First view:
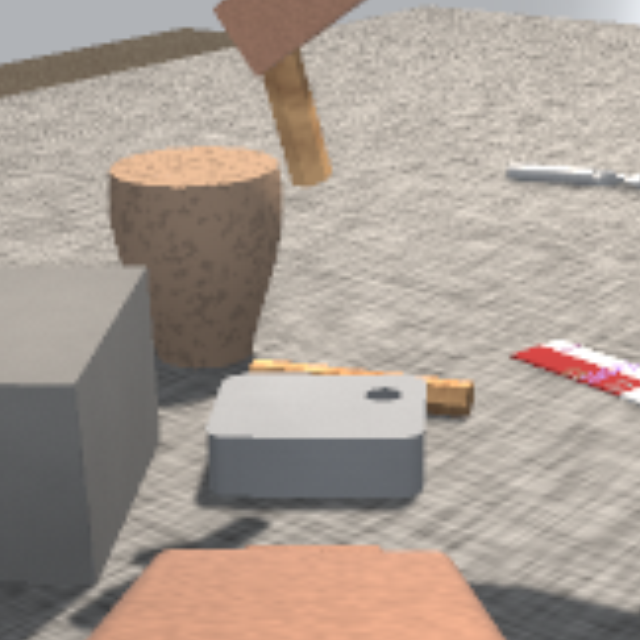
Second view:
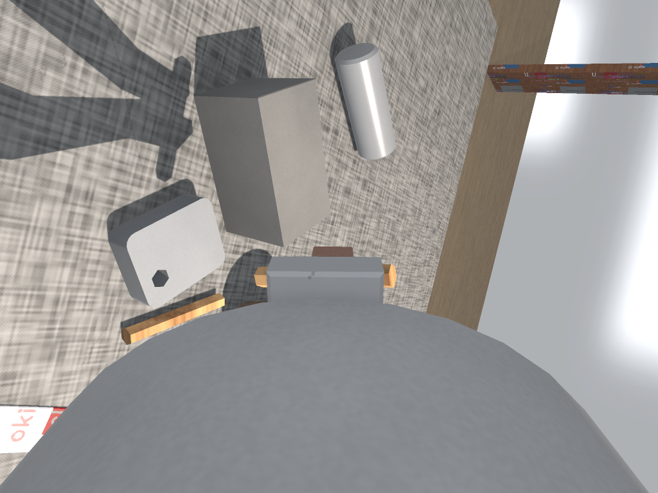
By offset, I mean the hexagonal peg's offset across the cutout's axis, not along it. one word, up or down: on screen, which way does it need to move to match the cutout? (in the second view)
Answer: down

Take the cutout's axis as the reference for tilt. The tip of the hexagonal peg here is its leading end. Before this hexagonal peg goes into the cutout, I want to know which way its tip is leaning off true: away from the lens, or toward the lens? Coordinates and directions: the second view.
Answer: Toward the lens

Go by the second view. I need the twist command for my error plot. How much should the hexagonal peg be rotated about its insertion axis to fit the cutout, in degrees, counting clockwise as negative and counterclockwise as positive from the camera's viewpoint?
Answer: 12°

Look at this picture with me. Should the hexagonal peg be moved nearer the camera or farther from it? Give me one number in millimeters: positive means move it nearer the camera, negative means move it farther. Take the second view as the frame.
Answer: +5.2 mm

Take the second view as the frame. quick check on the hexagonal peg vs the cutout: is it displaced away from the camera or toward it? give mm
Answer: away from the camera, 5.2 mm

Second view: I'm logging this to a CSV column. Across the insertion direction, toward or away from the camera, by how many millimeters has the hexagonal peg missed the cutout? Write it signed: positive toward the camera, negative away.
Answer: -5.2

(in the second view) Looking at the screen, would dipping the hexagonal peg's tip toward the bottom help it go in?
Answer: No

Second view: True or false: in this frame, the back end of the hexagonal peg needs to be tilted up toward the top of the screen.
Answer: False
